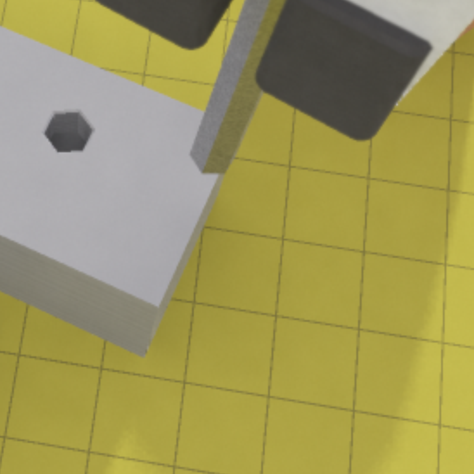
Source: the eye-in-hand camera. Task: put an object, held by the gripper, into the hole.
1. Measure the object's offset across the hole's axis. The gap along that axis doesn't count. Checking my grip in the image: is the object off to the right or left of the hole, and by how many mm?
Right, 16.4 mm
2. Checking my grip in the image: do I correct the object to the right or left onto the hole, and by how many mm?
Left, 16.4 mm
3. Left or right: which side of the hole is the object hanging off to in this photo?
right
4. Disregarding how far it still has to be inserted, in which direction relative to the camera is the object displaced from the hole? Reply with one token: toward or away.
toward
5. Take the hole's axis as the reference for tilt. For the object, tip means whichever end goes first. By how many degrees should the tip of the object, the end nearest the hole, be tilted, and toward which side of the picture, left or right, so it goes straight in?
2° to the right
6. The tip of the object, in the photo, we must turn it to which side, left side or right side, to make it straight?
right
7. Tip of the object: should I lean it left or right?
Right.
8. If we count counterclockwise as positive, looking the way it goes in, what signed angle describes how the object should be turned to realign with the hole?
5°
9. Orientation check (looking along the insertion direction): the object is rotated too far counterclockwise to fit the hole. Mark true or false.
False
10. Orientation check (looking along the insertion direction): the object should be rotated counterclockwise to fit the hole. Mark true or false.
True
